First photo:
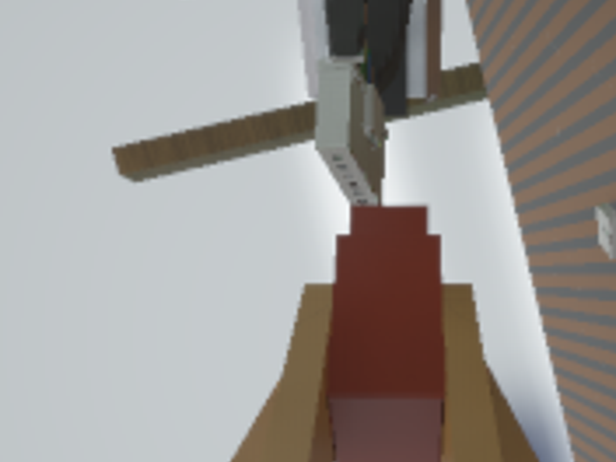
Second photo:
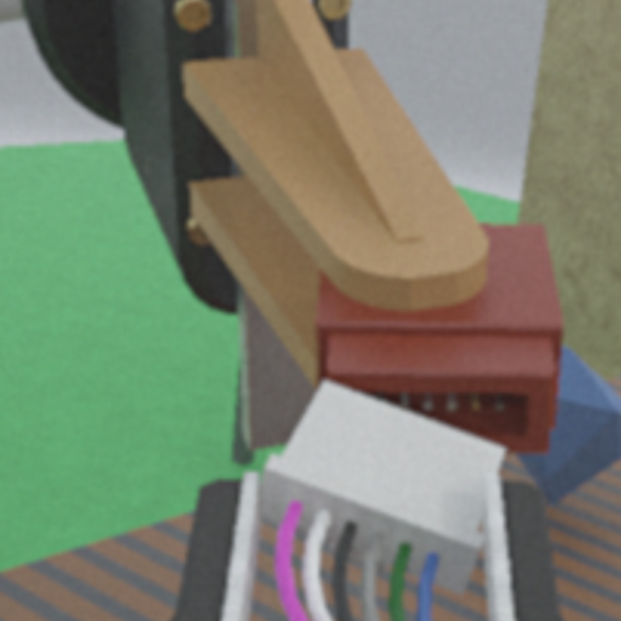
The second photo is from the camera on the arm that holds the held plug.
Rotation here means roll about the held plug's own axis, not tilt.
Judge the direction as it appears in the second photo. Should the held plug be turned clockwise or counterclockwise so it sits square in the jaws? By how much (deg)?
Counterclockwise, 14°

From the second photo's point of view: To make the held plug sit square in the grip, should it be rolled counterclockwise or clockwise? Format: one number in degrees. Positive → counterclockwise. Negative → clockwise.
+14

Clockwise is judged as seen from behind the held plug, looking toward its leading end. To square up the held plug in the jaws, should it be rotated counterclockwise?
Yes
